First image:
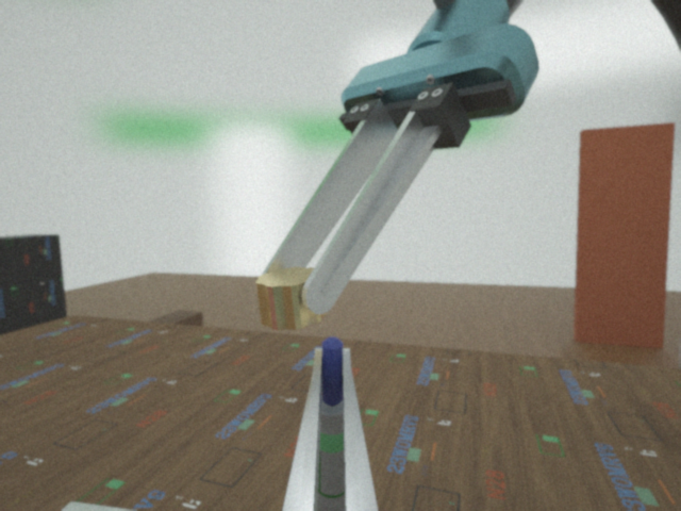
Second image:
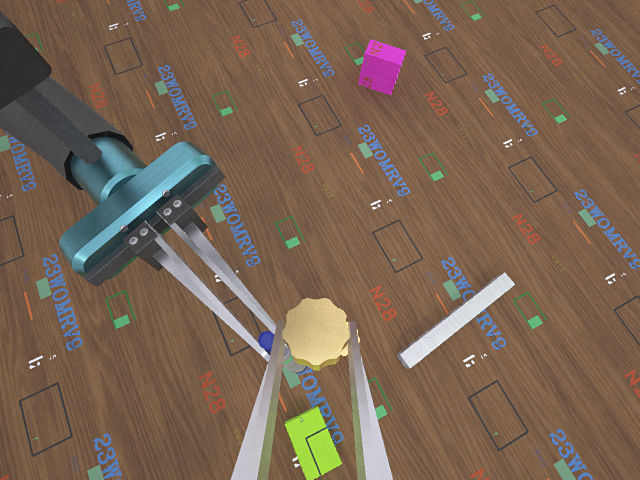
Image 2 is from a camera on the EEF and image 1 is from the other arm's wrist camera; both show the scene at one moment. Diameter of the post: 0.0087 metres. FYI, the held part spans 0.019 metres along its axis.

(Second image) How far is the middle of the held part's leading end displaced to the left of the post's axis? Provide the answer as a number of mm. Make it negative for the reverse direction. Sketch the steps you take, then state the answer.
Leading end at (316, 338), post at (265, 339)
Gap along the axis ≈ 1.5 mm
Pushed straight on, it lands at (316, 338)
Its miss has a component of 51.1 px to the right
Scale that way ≈ 2.02 px/mm
Offset = 51.1 / 2.02 = 25.3 mm
Final answer: -25.3

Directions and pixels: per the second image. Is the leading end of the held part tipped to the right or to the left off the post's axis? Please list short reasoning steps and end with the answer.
Leading end at (316, 338)
10 mm back along its center line: (316, 333)
If it were straight, that would be at (314, 334)
The difference has a component of 1.9 px to the right
At about 2.17 px/mm, that's 1.9 / 2.17 = 0.9 mm
Its rear end leans asin(0.9 / 10) = 5° that way, so its leading end points to the left
Final answer: Left

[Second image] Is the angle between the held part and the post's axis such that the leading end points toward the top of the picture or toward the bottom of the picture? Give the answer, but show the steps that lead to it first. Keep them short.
Leading end at (316, 338)
10 mm back along its center line: (316, 333)
If it were straight, that would be at (314, 334)
The difference has a component of 0.9 px toward the top of the picture
At about 2.23 px/mm, that's 0.9 / 2.23 = 0.4 mm
Its rear end leans asin(0.4 / 10) = 2° that way, so its leading end points toward the bottom of the picture
Final answer: Down
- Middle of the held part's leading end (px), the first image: (294, 317)
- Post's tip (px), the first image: (332, 339)
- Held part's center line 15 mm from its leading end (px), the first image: (290, 285)
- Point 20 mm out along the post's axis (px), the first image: (332, 293)
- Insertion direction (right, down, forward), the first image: [0.00, 0.97, 0.25]
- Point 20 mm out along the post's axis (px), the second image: (256, 332)
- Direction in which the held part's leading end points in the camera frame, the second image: [0.01, 0.45, 0.89]
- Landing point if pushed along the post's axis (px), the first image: (294, 320)
